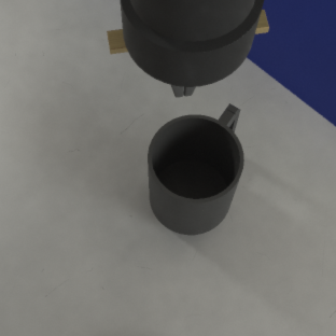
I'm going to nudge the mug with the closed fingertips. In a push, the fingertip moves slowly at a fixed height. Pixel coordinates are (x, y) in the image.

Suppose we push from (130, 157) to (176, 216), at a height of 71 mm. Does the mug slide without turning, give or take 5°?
No

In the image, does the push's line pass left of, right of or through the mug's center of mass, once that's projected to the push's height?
Left of it
